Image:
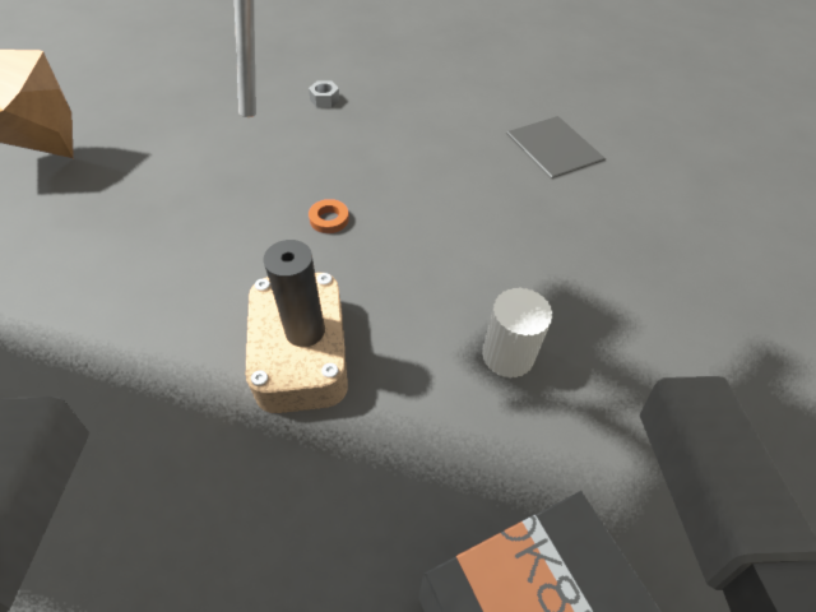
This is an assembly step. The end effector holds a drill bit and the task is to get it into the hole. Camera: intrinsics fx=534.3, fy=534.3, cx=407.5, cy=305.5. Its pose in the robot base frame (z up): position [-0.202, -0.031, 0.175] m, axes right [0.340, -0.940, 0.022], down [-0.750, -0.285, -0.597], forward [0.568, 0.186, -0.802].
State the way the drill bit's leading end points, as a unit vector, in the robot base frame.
[-0.23, 0.07, -0.97]
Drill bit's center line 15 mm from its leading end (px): (245, 51)
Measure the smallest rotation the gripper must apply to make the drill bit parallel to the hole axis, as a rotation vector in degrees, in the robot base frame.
[-4, -13, 0]
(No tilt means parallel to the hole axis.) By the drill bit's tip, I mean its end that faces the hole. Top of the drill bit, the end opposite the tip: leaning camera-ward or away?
Away
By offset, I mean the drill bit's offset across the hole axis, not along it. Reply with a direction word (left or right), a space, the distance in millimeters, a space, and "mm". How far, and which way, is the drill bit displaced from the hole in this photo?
left 2 mm
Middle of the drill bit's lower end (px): (247, 114)
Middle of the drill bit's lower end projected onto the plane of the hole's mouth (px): (283, 258)
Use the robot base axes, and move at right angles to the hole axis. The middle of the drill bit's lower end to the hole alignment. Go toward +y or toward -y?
-y
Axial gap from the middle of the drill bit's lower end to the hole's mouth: 53 mm
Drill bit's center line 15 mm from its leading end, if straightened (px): (233, 55)
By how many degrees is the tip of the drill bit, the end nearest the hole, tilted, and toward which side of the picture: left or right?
11° to the left
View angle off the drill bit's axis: 66 degrees
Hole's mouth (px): (287, 257)
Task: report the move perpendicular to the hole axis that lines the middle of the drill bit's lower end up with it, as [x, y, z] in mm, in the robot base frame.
[0.9, -1.3, 0.0]
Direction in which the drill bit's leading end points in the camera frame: [-0.17, 0.73, 0.66]
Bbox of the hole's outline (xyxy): [280, 252, 294, 262]
